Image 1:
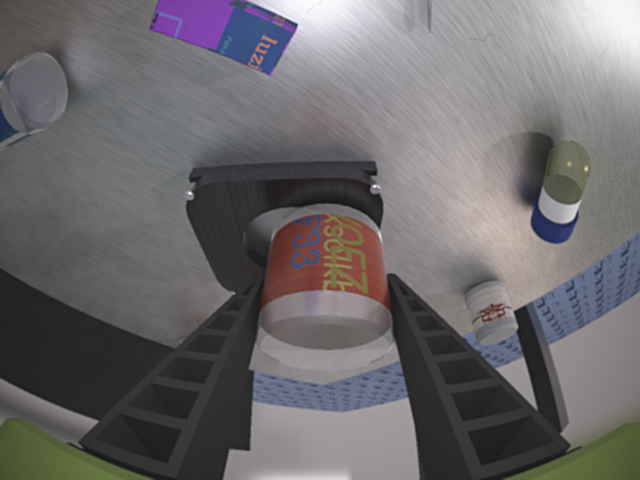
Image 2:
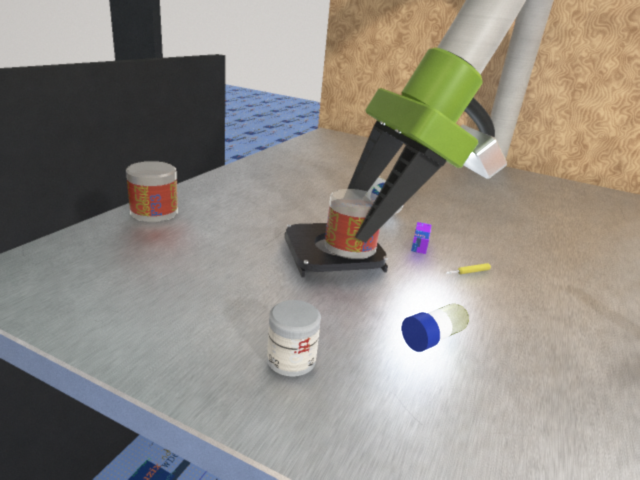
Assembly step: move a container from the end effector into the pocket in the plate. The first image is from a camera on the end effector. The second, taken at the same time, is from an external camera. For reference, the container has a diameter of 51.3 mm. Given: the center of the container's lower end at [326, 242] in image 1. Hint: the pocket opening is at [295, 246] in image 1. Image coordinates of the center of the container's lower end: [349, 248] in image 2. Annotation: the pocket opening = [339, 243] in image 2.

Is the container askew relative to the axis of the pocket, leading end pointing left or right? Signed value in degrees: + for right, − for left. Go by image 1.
+3

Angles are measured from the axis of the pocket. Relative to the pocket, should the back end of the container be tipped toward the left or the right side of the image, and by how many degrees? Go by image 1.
Toward the right side, 3 degrees

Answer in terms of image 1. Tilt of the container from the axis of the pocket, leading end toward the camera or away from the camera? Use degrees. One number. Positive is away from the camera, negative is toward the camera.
+1

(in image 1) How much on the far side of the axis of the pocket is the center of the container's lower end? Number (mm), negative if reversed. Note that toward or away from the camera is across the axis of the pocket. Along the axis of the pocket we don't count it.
-5.9
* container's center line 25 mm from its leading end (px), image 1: [326, 287]
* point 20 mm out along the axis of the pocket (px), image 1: [294, 281]
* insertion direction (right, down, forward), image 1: [-0.02, -0.76, 0.65]
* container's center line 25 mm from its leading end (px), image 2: [353, 224]
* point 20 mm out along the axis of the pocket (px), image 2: [342, 225]
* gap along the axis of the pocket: 2.3 mm
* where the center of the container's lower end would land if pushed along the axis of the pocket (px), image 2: [349, 250]
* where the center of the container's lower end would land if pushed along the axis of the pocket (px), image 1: [326, 238]

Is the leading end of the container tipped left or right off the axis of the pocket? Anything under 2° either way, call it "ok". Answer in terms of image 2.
ok

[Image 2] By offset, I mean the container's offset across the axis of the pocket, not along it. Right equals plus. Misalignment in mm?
10.6 mm
